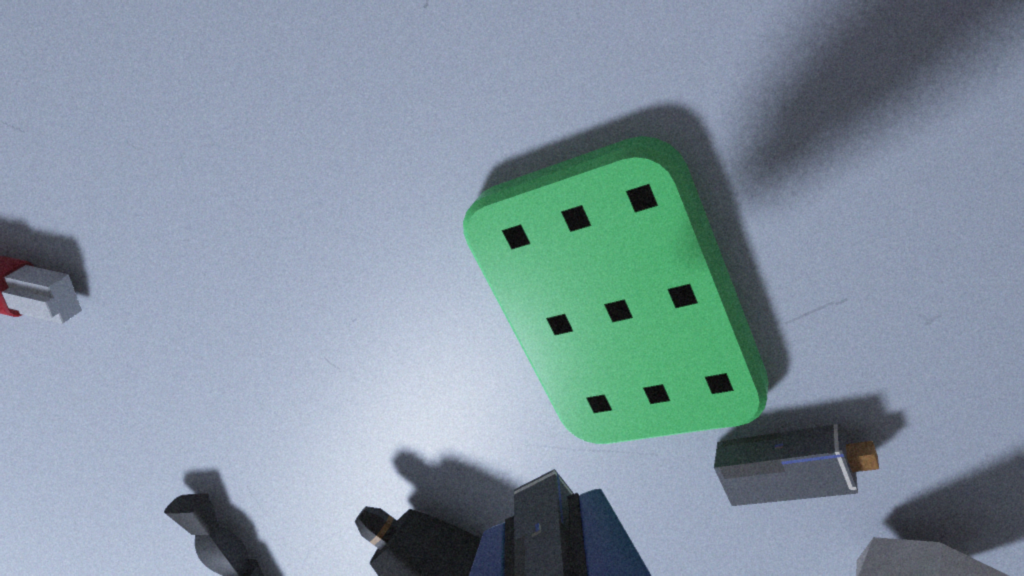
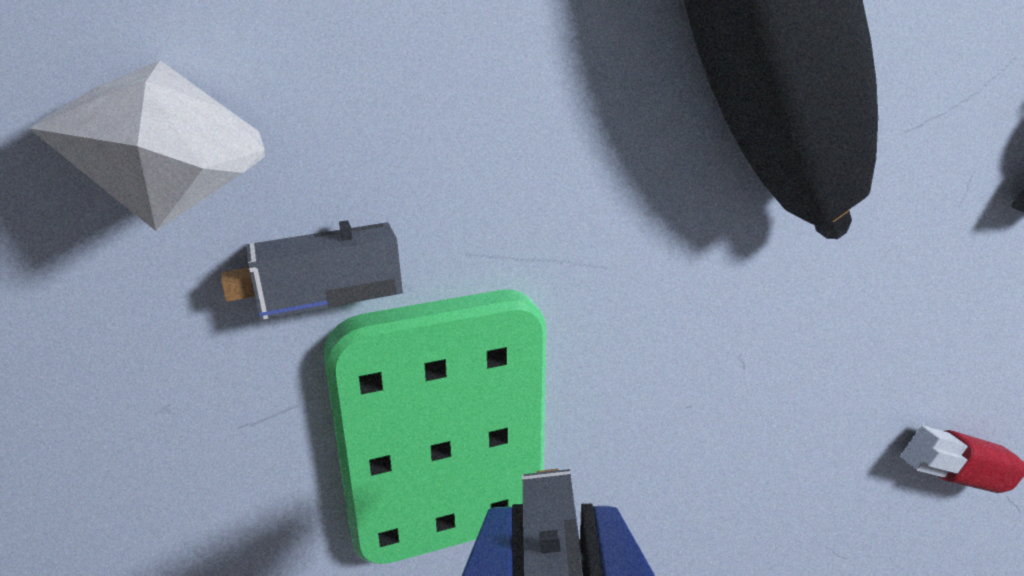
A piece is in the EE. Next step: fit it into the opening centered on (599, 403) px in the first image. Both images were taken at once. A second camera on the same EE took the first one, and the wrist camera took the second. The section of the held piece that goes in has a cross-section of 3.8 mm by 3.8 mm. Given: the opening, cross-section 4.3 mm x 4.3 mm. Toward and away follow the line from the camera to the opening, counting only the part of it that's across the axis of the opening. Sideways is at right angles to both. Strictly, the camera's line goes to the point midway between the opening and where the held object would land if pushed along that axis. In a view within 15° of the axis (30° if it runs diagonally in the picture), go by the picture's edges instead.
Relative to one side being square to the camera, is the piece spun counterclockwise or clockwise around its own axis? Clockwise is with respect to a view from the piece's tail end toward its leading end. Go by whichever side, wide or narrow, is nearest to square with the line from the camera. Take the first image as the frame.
Counterclockwise
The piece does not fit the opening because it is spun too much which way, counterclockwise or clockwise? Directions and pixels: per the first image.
counterclockwise
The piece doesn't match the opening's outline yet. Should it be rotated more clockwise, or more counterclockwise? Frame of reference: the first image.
It should be rotated more clockwise.
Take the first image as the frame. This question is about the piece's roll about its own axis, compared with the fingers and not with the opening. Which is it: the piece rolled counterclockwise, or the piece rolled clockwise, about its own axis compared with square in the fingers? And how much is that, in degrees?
Counterclockwise, 7 degrees
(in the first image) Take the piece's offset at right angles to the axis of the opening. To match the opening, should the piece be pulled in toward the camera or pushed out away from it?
Pushed out
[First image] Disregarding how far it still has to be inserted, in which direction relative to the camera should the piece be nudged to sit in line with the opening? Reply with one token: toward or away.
away
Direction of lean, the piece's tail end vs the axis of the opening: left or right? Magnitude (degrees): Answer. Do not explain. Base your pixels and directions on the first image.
Right, 17 degrees
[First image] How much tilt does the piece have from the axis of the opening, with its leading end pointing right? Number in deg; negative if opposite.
-17
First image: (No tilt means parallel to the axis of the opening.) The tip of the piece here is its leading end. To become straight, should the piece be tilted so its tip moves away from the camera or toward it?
It should be tilted so its tip moves toward the camera.
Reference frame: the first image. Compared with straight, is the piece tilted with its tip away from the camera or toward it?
It's tilted with its tip away from the camera.
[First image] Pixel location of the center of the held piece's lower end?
[550, 481]
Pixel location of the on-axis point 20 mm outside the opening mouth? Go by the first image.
[575, 472]
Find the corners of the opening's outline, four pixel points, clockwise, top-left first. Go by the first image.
[585, 397], [604, 394], [612, 410], [593, 413]
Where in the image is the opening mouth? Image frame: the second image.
[496, 357]
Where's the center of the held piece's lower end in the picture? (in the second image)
[548, 477]
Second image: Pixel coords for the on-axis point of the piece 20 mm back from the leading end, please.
[555, 568]
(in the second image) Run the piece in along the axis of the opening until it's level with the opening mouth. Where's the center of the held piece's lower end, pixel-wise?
[494, 385]
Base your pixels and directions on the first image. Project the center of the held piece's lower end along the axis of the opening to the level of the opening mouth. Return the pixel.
[589, 378]
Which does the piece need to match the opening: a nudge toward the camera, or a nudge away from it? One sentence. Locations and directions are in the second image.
It needs a nudge toward the camera.
